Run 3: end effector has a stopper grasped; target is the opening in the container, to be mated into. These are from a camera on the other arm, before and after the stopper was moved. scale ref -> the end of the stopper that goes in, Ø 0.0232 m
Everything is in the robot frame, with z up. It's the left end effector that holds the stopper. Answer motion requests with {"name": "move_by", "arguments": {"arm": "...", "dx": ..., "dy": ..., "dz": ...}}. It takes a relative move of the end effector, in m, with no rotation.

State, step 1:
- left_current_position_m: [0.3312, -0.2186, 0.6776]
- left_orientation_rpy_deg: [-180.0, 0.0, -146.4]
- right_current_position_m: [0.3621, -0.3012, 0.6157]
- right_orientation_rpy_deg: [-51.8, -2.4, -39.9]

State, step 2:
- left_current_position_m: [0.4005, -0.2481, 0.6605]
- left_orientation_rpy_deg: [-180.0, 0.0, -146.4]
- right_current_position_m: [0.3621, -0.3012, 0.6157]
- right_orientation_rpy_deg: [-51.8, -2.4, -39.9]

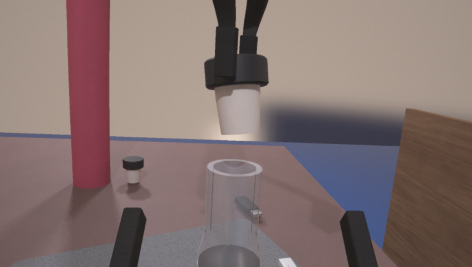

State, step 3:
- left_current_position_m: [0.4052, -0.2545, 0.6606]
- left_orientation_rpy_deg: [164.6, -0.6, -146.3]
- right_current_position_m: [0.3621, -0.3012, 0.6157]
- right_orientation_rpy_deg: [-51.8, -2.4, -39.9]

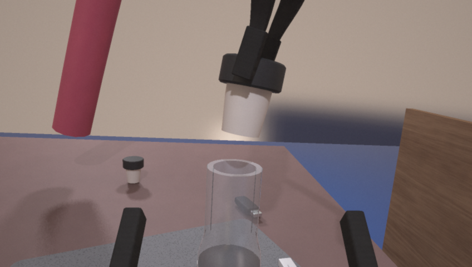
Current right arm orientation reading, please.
[-51.8, -2.4, -39.9]
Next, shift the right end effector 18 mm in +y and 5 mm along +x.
{"name": "move_by", "arguments": {"arm": "right", "dx": 0.0050, "dy": 0.0180, "dz": 0.0000}}
